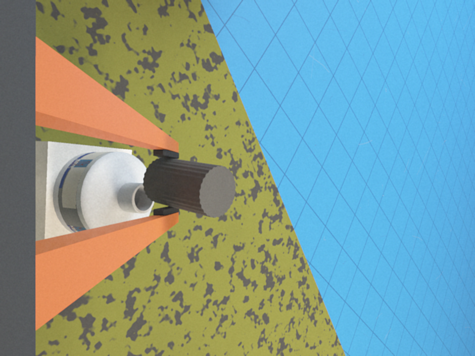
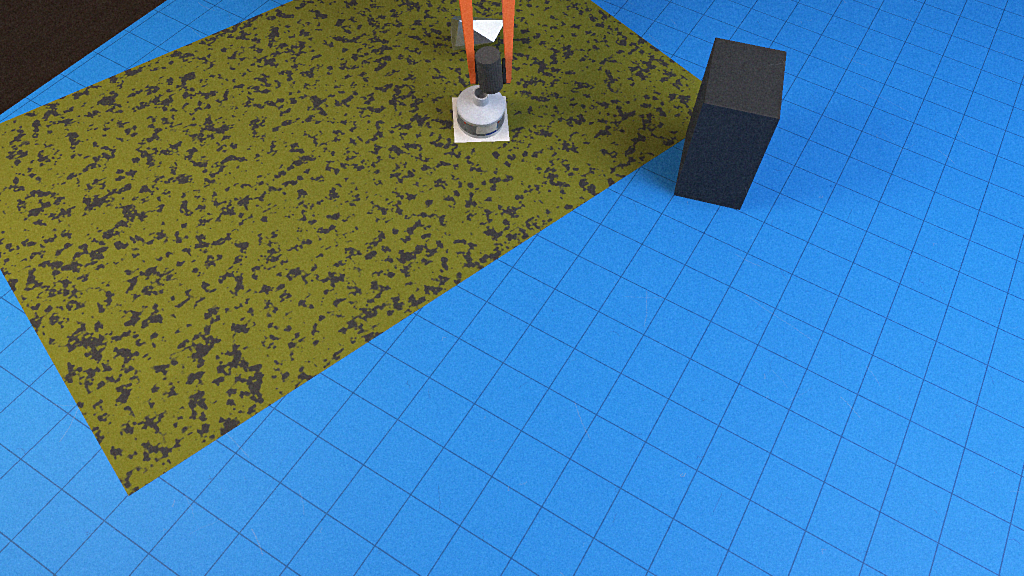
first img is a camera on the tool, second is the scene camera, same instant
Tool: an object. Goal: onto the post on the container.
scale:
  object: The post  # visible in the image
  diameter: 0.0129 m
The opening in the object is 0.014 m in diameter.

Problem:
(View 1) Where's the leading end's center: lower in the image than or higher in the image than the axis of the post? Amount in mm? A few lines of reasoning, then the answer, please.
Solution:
Leading end at [161, 180], post at [144, 198]
Gap along the axis ≈ 9.7 mm
Pushed straight on, it lands at [145, 179]
Its miss has a component of 18.8 px up in the image
Scale that way ≈ 2.37 px/mm
Offset = 18.8 / 2.37 = 7.9 mm
Final answer: Higher, 7.9 mm

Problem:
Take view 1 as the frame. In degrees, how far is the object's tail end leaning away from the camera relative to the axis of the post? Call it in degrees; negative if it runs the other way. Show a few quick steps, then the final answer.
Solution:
Leading end at [161, 180]
30 mm back along its center line: [214, 191]
If it were straight, that would be at [221, 182]
The difference has a component of 5.1 px closer to the camera
At about 1.64 px/mm, that's 5.1 / 1.64 = 3.1 mm
Its tail end leans asin(3.1 / 30) = 6° that way, so its leading end points farther from the camera
Final answer: -6

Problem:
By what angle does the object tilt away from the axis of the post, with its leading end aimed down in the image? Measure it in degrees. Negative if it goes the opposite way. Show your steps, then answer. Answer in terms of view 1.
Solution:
Leading end at [161, 180]
30 mm back along its center line: [214, 191]
If it were straight, that would be at [221, 182]
The difference has a component of 9.1 px down in the image
At about 2.75 px/mm, that's 9.1 / 2.75 = 3.3 mm
Its tail end leans asin(3.3 / 30) = 6° that way, so its leading end points up in the image
Final answer: -6
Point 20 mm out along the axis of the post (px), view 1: [179, 201]
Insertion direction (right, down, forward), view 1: [-0.83, -0.02, 0.56]
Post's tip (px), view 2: [481, 92]
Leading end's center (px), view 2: [491, 85]
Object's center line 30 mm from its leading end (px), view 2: [487, 56]
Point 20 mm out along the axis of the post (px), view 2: [481, 76]
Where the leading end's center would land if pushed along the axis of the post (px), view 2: [491, 93]
